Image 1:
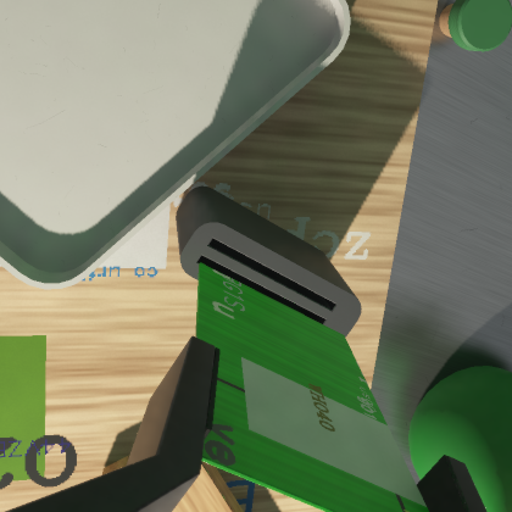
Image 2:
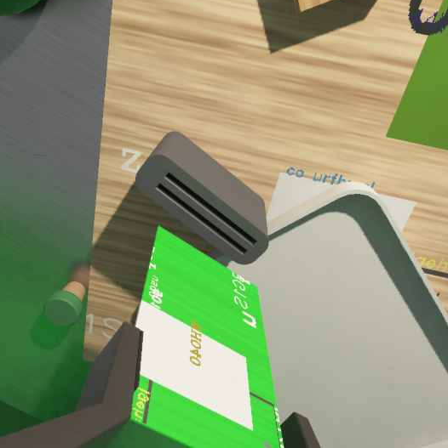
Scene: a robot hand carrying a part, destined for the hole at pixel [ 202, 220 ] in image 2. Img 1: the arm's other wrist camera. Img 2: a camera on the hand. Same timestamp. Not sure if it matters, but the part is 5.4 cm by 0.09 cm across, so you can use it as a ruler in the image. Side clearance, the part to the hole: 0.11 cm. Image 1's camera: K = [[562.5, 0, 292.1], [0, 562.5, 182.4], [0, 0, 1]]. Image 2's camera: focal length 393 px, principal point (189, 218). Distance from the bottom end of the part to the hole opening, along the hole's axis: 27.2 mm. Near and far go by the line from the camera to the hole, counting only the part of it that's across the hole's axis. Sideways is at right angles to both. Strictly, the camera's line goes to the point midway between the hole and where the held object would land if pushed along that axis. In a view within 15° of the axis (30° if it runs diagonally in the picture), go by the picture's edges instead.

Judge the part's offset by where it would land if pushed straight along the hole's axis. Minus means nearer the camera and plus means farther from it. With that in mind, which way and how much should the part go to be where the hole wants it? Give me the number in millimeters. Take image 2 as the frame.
-4.0 mm
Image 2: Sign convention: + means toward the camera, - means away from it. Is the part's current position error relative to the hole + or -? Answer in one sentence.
The error is -.
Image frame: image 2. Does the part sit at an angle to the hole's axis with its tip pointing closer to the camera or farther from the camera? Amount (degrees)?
2 degrees closer
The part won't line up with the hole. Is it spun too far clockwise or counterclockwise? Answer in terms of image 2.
It's spun 2° too far counterclockwise.
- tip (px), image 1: (274, 301)
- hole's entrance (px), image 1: (275, 276)
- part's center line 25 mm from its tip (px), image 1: (284, 339)
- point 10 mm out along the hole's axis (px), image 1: (281, 288)
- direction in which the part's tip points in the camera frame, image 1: [-0.14, -0.22, 0.96]
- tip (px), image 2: (209, 257)
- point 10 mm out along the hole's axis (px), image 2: (200, 229)
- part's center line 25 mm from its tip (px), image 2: (209, 295)
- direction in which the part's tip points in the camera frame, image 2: [0.04, -0.49, 0.87]
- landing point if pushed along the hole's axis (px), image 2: (213, 229)
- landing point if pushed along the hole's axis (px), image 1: (259, 266)
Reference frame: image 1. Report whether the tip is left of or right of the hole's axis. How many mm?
3.9 mm left
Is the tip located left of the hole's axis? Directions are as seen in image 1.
yes
